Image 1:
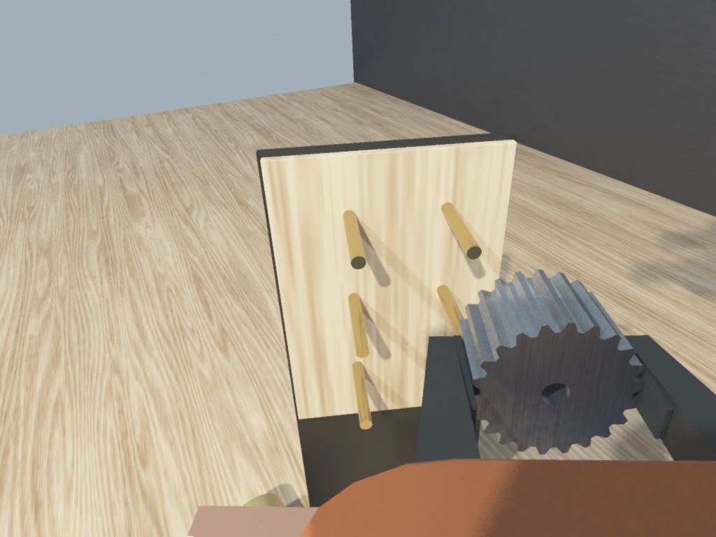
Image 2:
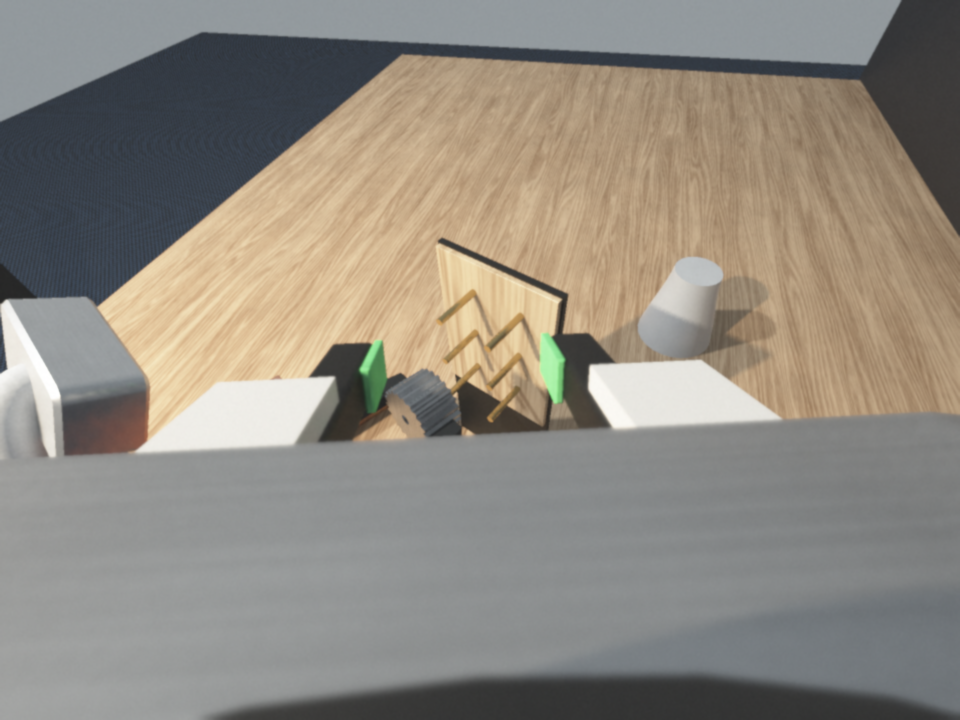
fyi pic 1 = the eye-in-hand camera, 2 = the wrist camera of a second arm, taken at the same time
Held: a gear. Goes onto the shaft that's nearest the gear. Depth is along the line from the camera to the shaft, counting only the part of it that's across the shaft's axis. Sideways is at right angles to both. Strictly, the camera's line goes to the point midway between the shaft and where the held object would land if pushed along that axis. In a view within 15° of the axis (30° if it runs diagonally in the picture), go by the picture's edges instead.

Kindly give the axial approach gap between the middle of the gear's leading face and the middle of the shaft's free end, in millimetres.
45.0 mm

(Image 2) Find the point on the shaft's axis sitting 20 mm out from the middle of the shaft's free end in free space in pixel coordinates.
(466, 369)

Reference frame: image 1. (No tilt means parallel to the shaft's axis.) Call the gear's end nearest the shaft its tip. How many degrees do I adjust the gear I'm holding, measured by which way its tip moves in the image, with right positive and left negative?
-5°

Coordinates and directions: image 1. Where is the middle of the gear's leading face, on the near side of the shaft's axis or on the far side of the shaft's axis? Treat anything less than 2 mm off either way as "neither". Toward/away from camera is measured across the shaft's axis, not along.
neither

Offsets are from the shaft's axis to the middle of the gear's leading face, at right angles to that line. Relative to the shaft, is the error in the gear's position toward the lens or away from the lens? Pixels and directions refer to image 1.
Toward the lens

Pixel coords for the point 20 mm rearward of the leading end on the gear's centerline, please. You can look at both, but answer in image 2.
(410, 416)

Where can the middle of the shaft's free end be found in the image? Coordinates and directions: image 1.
(474, 252)

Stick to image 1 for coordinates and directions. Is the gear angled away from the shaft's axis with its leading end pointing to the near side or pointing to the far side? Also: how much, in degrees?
far side, 8°

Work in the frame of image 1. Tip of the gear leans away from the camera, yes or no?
Yes

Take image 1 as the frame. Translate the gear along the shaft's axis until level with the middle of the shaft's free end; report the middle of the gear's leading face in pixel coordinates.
(476, 248)

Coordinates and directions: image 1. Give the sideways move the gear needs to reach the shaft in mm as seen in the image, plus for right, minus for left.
-1.4 mm

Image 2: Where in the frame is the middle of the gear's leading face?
(439, 396)

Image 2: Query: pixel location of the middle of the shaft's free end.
(487, 349)

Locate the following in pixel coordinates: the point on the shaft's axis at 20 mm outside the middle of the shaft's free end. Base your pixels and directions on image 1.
(493, 285)

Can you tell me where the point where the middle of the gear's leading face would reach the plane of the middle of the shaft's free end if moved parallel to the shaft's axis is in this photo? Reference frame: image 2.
(488, 347)

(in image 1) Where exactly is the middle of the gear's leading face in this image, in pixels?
(528, 332)

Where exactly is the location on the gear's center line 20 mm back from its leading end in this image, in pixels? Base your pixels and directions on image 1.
(551, 383)

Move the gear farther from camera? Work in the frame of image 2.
Yes

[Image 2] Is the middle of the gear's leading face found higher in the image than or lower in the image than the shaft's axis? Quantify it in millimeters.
higher, 0.3 mm
